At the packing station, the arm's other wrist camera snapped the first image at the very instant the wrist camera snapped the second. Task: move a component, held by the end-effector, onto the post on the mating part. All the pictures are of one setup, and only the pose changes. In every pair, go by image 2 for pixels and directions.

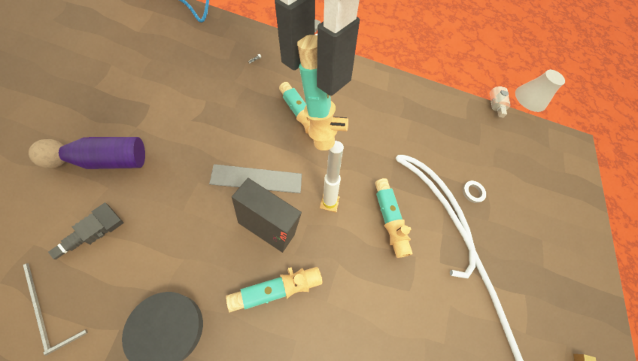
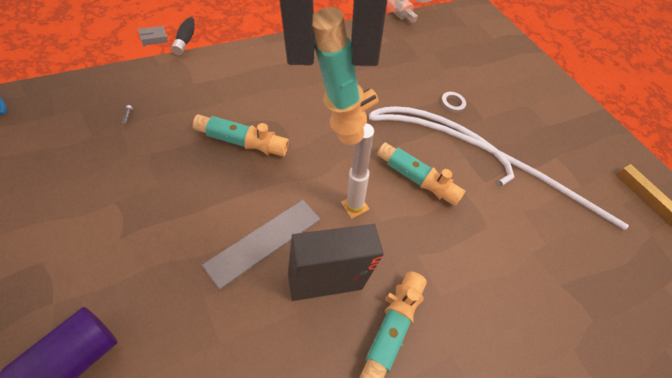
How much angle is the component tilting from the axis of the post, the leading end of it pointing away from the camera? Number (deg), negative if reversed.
1.3
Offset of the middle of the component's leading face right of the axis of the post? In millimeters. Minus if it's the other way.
-6.7
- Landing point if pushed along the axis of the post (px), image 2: (351, 135)
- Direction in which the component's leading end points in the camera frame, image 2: [0.16, 0.47, 0.87]

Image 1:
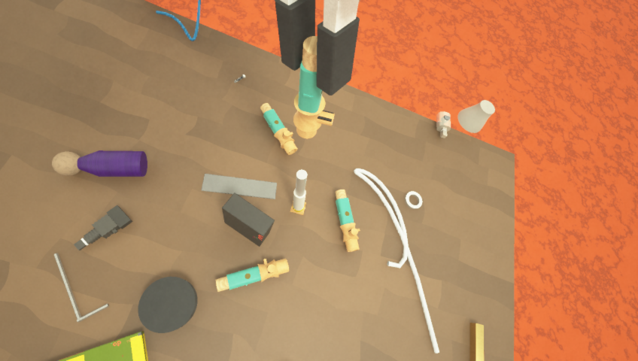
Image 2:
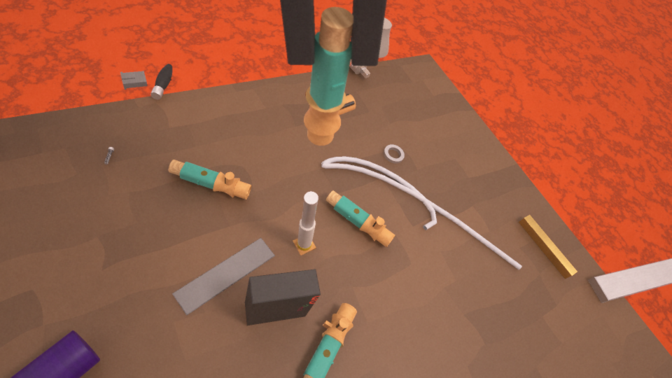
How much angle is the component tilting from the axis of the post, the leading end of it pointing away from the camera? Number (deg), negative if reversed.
-0.2
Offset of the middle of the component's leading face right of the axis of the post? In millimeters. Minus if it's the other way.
0.0
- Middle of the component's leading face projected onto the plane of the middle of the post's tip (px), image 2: (311, 197)
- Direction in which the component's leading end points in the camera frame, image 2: [-0.12, 0.48, 0.87]

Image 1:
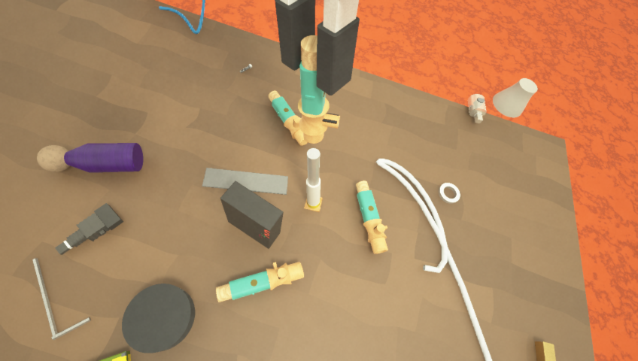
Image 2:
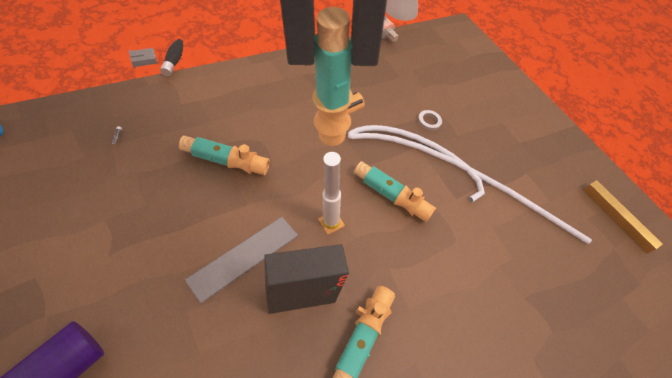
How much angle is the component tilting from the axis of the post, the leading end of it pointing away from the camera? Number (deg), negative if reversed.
0.0
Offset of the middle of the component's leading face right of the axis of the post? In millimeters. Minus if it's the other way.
0.0
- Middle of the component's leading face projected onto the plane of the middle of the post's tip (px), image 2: (332, 158)
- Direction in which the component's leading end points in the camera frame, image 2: [-0.01, 0.48, 0.88]

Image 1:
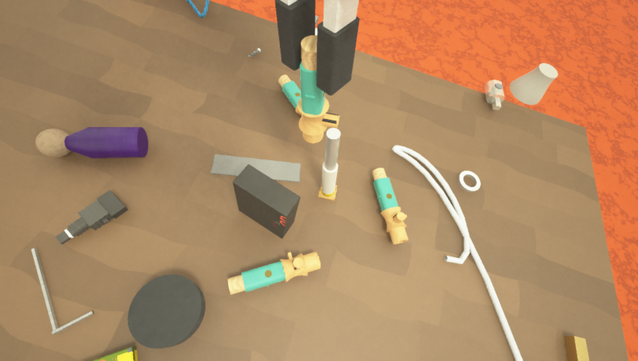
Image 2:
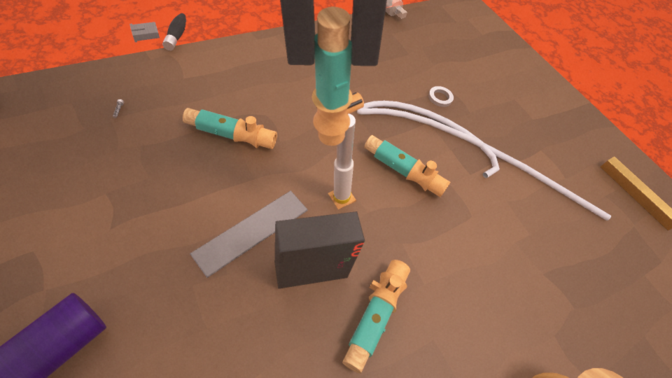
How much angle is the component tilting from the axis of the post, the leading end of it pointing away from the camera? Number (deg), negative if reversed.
0.0
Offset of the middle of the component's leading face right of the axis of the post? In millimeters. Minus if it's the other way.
-7.5
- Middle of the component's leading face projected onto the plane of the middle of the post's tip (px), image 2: (331, 138)
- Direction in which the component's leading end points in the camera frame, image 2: [-0.02, 0.48, 0.88]

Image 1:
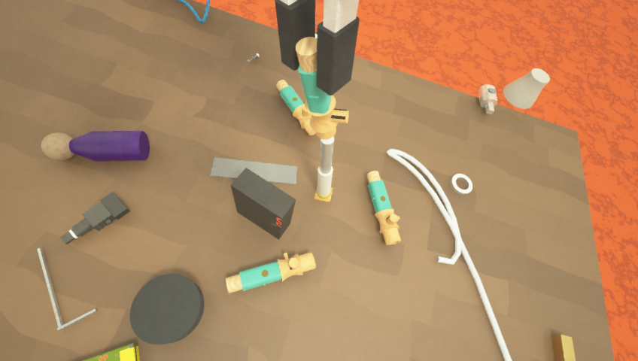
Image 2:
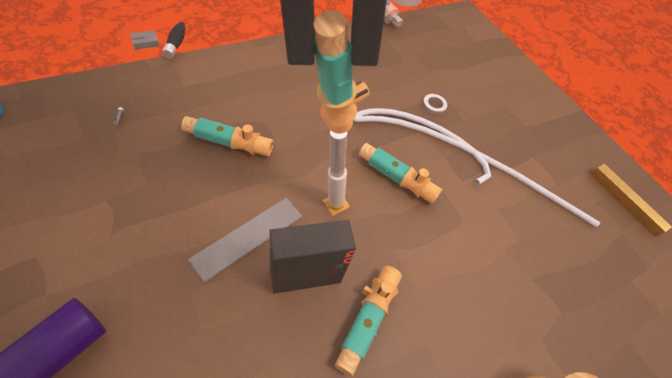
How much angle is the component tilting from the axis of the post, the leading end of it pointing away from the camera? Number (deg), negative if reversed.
8.8
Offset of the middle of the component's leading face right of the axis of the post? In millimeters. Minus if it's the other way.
0.4
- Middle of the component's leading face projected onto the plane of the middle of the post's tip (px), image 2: (339, 135)
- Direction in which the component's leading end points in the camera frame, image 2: [0.06, 0.34, 0.94]

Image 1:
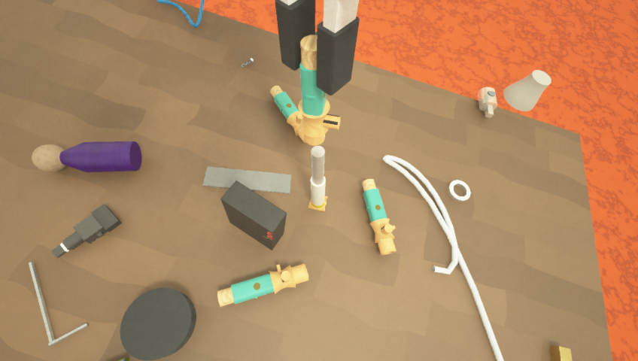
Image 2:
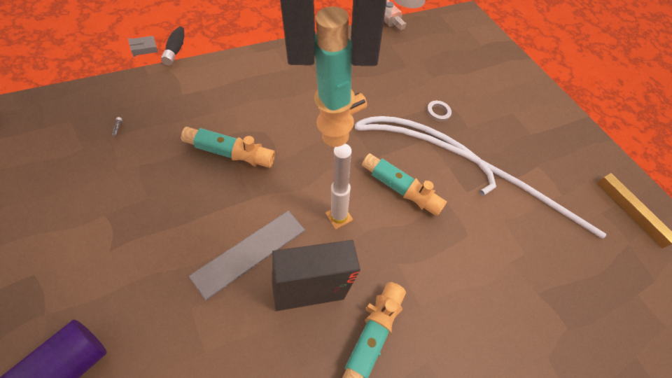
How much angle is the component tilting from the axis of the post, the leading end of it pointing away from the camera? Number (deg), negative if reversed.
-2.0
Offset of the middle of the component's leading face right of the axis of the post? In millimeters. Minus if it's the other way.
-4.0
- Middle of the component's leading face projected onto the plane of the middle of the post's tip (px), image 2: (335, 149)
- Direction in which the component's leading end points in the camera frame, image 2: [0.02, 0.49, 0.87]
